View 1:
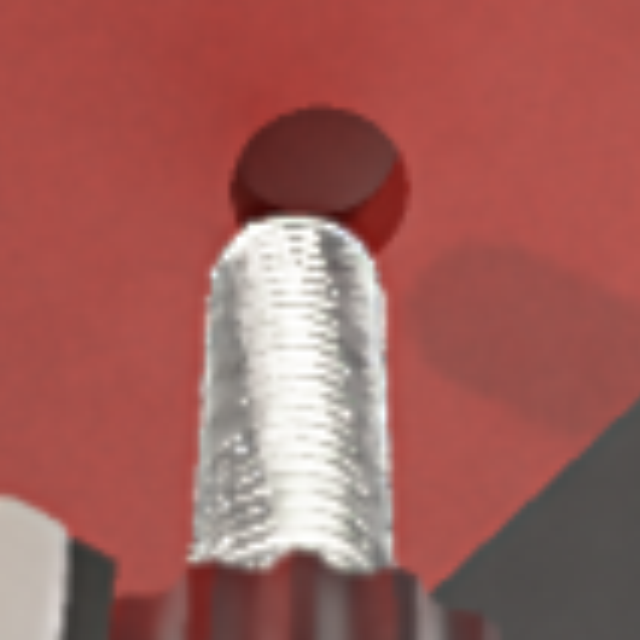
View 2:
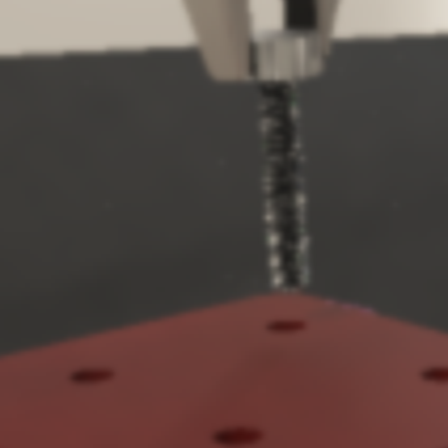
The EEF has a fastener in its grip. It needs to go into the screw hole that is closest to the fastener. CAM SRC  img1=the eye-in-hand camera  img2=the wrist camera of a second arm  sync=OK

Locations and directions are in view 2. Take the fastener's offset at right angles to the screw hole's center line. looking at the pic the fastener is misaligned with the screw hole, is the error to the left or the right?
to the right
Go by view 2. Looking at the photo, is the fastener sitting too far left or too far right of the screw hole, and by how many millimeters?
Too far right, 1.1 mm
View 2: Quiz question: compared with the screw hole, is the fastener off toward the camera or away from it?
Toward it
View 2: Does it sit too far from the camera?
No.
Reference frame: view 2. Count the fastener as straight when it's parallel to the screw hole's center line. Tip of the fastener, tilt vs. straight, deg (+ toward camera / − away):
-2°
